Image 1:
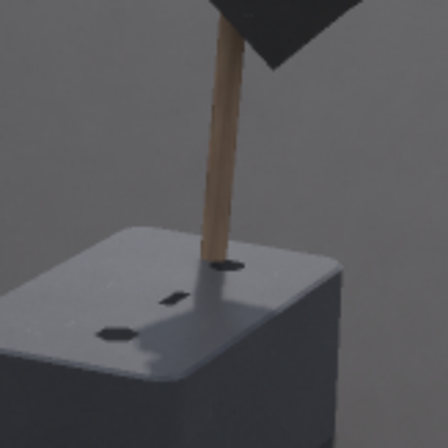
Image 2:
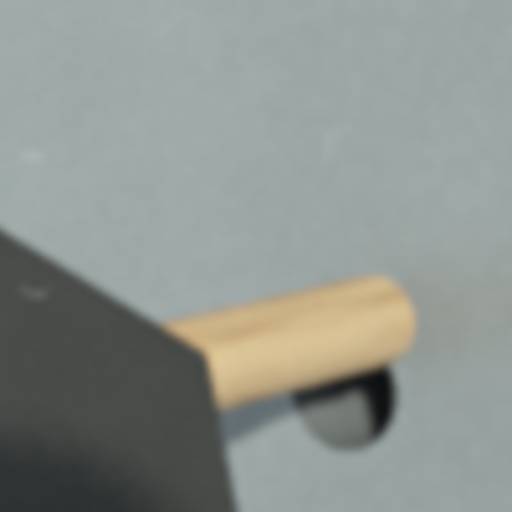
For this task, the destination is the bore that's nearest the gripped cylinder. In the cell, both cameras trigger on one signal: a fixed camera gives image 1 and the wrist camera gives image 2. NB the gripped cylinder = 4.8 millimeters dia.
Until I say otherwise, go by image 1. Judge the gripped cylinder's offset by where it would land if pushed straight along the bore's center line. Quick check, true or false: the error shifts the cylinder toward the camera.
False
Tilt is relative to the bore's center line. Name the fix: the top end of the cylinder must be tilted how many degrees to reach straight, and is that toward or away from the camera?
1.8 degrees toward the camera
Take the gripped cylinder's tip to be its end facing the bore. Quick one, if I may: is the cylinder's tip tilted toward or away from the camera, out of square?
Toward
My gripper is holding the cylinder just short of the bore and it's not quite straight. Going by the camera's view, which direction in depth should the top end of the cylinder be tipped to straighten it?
Toward the camera
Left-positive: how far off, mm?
2.5 mm
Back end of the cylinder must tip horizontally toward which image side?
Left
